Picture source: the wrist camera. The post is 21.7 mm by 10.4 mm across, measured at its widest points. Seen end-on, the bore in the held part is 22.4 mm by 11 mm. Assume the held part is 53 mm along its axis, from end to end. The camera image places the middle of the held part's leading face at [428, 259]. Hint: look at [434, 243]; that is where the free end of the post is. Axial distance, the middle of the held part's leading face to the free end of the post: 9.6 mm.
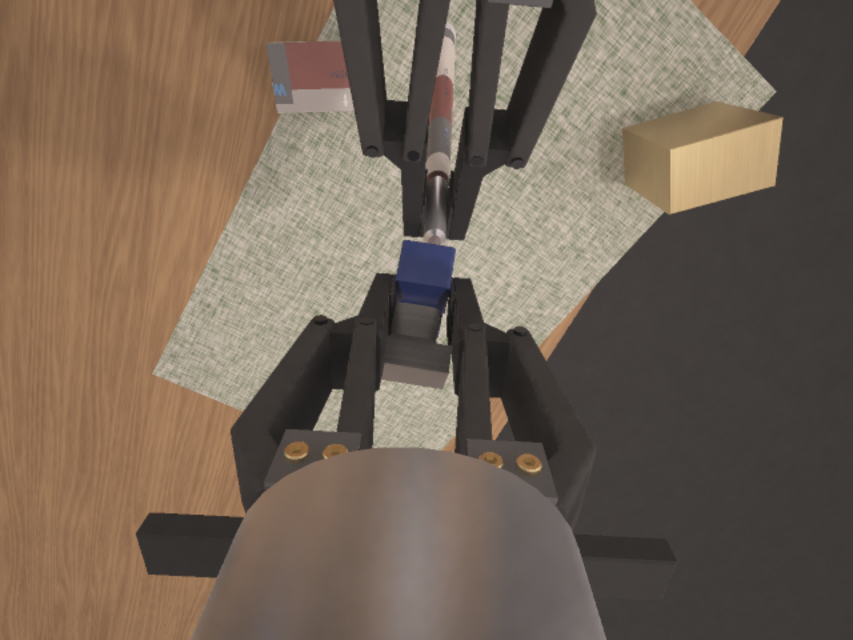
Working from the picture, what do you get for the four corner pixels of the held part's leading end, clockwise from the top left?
[402, 238], [456, 247], [450, 278], [404, 270]
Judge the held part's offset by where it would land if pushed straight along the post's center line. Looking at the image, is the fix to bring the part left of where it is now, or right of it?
The fix is to bring it right.
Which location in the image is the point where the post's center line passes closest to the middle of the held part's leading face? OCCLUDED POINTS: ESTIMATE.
[433, 263]
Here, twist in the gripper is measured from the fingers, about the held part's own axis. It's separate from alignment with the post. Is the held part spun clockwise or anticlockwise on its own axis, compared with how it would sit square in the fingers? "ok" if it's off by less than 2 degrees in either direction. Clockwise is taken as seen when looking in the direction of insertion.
ok
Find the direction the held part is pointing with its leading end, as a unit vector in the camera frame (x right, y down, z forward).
[0.16, -0.94, 0.29]
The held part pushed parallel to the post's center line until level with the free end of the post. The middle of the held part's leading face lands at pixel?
[429, 240]
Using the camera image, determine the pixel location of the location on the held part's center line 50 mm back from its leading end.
[409, 370]
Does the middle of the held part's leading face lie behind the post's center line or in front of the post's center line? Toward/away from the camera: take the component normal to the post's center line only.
In front
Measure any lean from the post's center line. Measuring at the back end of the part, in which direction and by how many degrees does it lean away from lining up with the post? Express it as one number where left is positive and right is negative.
+6°
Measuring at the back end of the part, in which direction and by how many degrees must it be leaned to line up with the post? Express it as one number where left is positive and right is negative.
-6°
